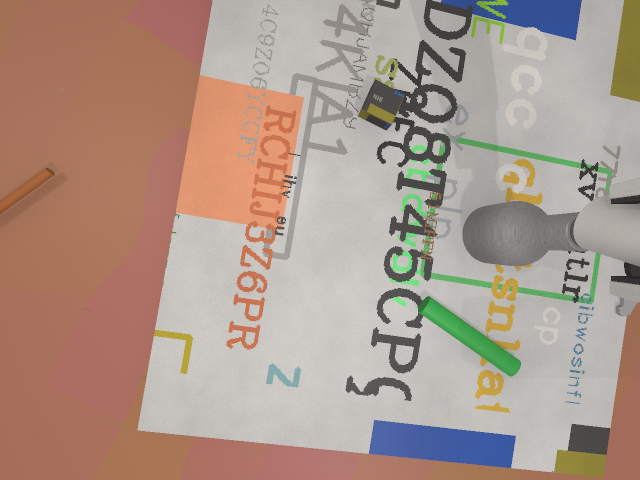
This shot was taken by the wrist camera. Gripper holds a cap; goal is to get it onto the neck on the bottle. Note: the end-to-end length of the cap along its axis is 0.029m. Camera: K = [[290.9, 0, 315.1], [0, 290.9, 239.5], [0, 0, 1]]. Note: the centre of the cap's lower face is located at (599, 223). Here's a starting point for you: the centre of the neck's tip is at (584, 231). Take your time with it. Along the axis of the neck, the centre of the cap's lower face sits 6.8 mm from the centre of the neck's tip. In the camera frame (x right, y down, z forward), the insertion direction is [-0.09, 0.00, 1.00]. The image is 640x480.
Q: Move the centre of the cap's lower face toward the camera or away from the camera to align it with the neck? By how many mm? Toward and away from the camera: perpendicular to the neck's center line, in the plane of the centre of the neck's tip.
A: Away, 2.1 mm

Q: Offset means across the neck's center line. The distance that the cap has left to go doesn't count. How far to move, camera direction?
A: 2.1 mm away from the camera.

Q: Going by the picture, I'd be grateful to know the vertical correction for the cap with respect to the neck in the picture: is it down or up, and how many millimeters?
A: Down, 2.6 mm

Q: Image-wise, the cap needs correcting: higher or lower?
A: Lower
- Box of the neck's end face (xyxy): [566, 211, 602, 251]
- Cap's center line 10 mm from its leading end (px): (632, 230)
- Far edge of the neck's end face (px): (602, 230)
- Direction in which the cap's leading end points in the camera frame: [-0.10, -0.28, 0.95]
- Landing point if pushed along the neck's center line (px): (579, 224)
